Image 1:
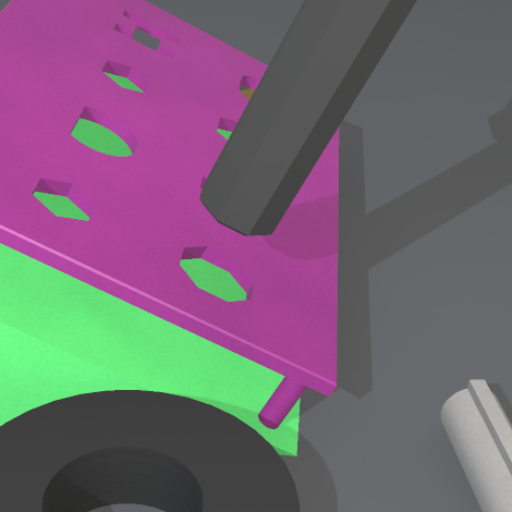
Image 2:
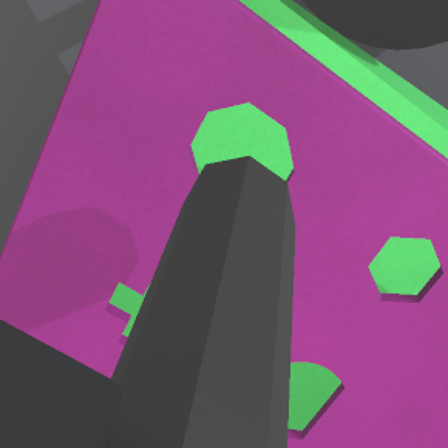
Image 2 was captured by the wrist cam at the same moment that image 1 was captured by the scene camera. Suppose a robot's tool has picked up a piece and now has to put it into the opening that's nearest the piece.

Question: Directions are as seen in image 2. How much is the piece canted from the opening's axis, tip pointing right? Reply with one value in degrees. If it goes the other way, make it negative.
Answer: 0
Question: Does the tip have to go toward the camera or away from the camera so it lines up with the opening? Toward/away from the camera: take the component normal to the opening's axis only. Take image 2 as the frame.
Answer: toward
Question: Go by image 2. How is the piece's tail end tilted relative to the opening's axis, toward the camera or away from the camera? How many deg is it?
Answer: toward, 1°
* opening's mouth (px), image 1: (217, 273)
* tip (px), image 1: (235, 212)
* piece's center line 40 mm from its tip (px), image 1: (336, 38)
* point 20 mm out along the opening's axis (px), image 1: (263, 197)
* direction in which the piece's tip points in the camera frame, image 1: [-0.44, 0.70, 0.56]
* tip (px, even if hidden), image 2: (240, 212)
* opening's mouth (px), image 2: (241, 161)
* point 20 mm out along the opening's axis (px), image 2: (229, 202)
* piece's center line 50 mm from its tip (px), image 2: (203, 384)
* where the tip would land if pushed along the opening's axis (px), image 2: (247, 185)
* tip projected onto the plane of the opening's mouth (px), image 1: (207, 260)
